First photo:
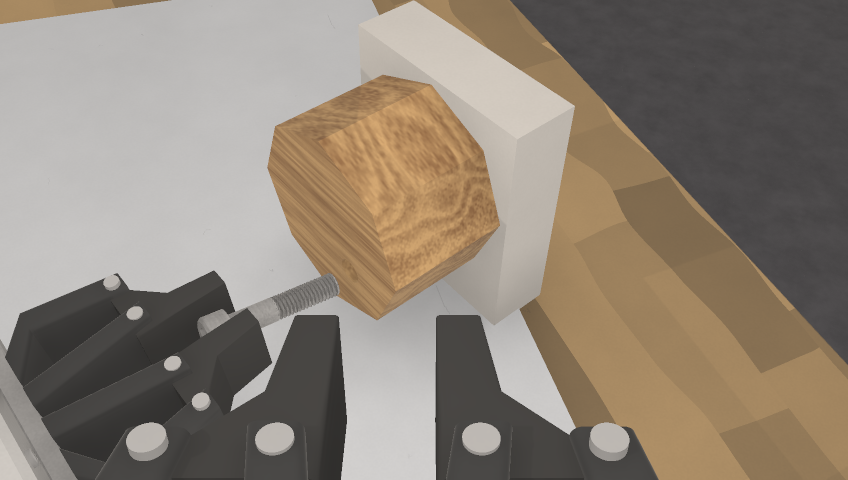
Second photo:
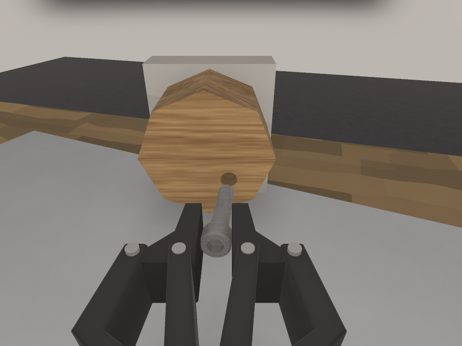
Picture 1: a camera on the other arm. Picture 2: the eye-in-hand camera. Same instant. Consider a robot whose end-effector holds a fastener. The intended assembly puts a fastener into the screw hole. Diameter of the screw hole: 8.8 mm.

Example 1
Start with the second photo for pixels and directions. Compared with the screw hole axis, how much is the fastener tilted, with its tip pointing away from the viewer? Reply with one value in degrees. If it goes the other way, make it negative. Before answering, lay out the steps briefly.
Tip at (226, 191)
30 mm back along its center line: (219, 224)
If it were straight, that would be at (225, 231)
The difference has a component of 5.7 px toward the viewer
At about 1.77 px/mm, that's 5.7 / 1.77 = 3.2 mm
Its rear end leans asin(3.2 / 30) = 6° that way, so its tip points away from the viewer
Final answer: 6
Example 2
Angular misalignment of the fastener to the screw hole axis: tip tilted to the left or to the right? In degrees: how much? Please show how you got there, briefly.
Tip at (226, 191)
30 mm back along its center line: (219, 224)
If it were straight, that would be at (225, 231)
The difference has a component of 6.2 px to the left
At about 2.34 px/mm, that's 6.2 / 2.34 = 2.6 mm
Its rear end leans asin(2.6 / 30) = 5° that way, so its tip points to the right
Final answer: Right, 5 degrees
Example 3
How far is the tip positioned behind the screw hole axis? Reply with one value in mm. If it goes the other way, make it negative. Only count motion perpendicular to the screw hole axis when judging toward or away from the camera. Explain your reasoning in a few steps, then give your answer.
The second photo: tip at (226, 191), screw hole at (228, 179)
The first photo: tip at (333, 283), screw hole at (349, 270)
Let g be the gap along the axis, d the offset away from the second photo's camera, and s the offset to the right in the second photo
s ≈ -1.1 mm
In the second photo it looks 5.8 mm out along the axis: 0.54 g + 0.84 d + 0.01 s = 5.8
In the first photo it looks 6.6 mm out along the axis: 0.94 g + 0.29 d - 0.2 s = 6.6
Solving: g = 5.8 mm, d = 3.2 mm
Final answer: 3.2
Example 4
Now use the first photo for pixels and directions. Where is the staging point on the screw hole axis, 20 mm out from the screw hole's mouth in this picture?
(298, 302)
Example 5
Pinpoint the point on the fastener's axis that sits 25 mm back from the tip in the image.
(263, 313)
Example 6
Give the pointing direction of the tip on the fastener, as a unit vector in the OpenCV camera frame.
[0.81, -0.34, 0.48]
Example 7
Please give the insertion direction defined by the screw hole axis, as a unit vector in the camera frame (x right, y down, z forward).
[0.76, -0.46, 0.45]
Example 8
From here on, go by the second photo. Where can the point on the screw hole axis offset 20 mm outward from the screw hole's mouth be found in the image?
(228, 202)
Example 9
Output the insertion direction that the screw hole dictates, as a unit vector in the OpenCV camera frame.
[0.00, -0.52, 0.85]
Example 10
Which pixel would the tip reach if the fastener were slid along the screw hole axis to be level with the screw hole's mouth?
(226, 184)
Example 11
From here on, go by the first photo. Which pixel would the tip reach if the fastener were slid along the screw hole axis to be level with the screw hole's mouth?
(348, 275)
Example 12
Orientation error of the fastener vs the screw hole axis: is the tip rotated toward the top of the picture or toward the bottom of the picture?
Down
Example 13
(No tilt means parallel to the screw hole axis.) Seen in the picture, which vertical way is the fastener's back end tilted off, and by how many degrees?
Up, 8°
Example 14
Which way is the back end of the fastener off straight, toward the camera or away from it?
Toward the camera, by 2°.
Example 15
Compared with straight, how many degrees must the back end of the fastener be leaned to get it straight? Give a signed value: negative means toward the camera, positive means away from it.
+2°
